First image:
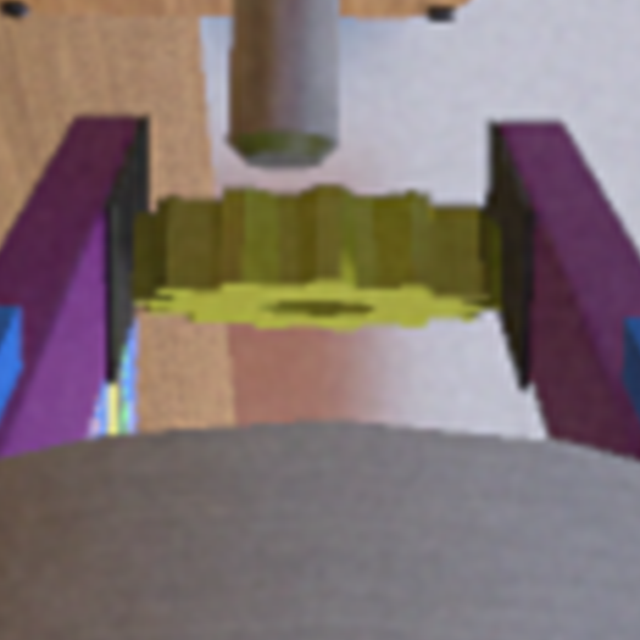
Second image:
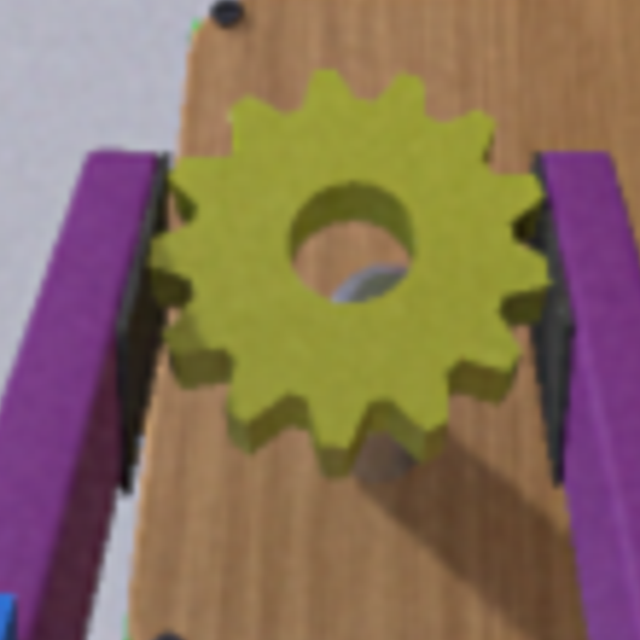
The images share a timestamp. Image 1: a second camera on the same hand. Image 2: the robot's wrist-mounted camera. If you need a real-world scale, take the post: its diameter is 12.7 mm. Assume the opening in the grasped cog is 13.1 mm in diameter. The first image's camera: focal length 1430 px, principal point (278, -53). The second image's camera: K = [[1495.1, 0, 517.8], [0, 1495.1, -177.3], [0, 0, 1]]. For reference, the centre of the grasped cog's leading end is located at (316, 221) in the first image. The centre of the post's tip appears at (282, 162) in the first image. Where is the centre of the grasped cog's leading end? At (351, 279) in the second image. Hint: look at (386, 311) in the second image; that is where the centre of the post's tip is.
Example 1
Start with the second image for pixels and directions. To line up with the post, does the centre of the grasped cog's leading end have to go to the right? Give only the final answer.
yes
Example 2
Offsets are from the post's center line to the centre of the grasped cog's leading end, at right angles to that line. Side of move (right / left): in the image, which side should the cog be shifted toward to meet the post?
Right
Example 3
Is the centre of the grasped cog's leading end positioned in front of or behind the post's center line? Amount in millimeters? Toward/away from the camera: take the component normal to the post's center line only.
behind, 0.7 mm
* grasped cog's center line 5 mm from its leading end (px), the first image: (316, 267)
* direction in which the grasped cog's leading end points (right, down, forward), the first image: [0.02, -0.93, 0.36]
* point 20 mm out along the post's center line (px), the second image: (392, 229)
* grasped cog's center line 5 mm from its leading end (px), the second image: (352, 259)
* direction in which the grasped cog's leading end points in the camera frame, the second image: [-0.10, 0.65, 0.76]
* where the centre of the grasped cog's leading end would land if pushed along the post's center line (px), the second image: (351, 304)
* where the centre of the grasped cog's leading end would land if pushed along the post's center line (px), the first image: (317, 164)
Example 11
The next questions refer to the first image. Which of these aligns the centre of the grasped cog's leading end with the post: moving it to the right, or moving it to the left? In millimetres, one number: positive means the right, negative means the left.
-3.9
